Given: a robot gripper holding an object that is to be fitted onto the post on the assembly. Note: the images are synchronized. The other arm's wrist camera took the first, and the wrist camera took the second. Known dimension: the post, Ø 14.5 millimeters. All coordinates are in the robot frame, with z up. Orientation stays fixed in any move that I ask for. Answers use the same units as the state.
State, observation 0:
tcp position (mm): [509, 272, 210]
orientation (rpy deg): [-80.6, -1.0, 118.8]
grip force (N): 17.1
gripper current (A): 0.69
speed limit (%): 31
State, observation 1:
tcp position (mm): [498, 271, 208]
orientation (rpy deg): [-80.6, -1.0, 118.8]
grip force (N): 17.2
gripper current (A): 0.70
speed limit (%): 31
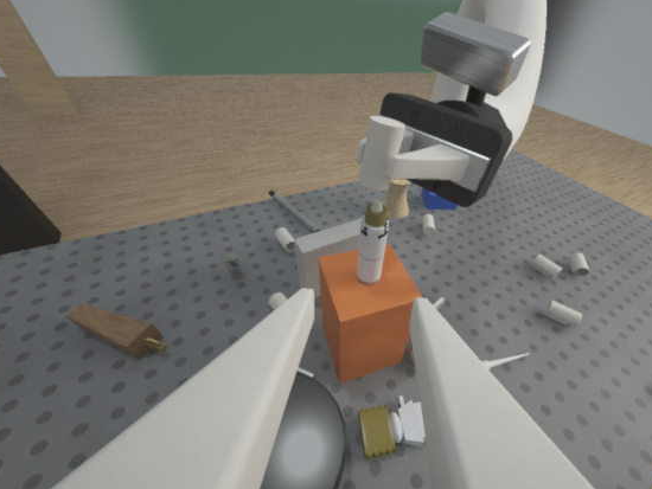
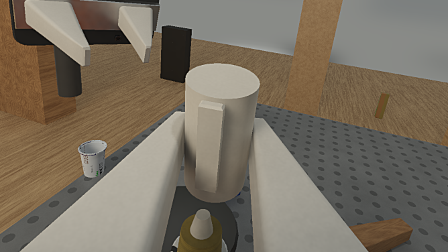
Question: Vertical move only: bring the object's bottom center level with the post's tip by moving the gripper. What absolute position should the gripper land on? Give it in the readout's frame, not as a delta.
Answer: [498, 271, 196]

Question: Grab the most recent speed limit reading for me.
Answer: 31%

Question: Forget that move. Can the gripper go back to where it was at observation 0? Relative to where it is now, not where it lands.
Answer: [11, 1, 2]

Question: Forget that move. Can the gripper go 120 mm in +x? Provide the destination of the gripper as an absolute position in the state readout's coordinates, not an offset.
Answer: [618, 271, 208]
